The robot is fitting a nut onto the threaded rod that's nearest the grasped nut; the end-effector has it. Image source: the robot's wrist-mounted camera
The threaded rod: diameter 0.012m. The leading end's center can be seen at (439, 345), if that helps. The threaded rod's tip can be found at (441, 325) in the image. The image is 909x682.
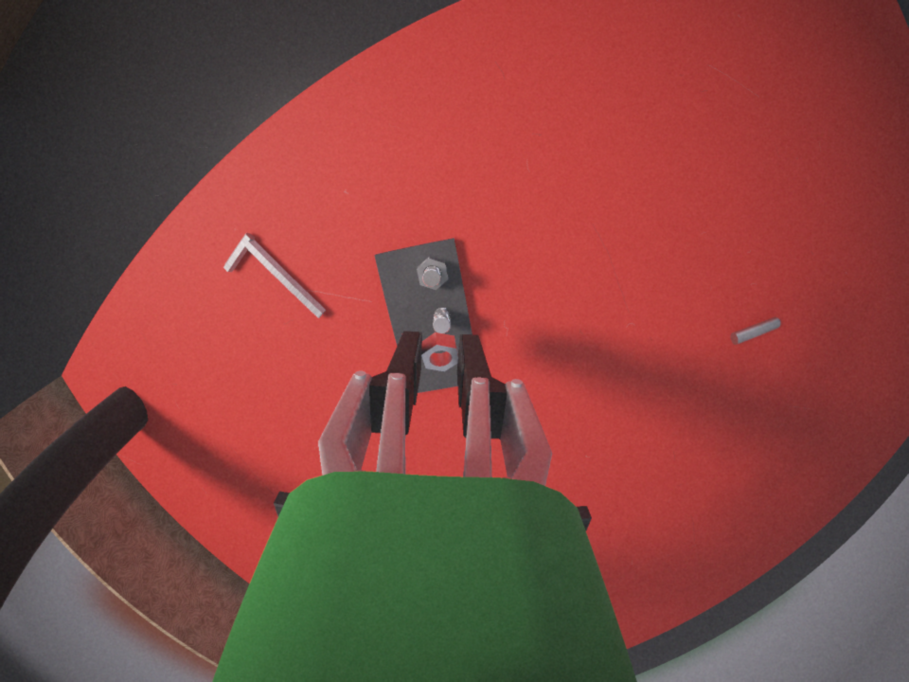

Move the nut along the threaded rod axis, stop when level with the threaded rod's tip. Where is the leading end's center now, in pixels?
(440, 324)

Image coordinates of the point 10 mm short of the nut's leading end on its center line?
(440, 358)

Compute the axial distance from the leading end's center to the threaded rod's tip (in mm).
36.3 mm

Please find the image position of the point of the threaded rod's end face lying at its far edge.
(441, 333)

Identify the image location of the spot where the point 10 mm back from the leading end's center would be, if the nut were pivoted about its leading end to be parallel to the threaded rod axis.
(438, 352)

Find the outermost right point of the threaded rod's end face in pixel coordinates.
(450, 326)

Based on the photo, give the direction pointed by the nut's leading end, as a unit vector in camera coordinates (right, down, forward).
[-0.11, -0.68, 0.73]

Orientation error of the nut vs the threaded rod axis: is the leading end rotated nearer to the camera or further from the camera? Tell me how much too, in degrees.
nearer, 22°

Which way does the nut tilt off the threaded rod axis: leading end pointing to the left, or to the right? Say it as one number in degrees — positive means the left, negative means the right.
6

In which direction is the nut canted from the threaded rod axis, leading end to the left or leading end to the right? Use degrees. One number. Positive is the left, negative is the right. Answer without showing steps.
6

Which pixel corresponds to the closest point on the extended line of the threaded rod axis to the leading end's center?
(440, 346)

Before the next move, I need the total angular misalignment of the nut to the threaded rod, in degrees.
23°
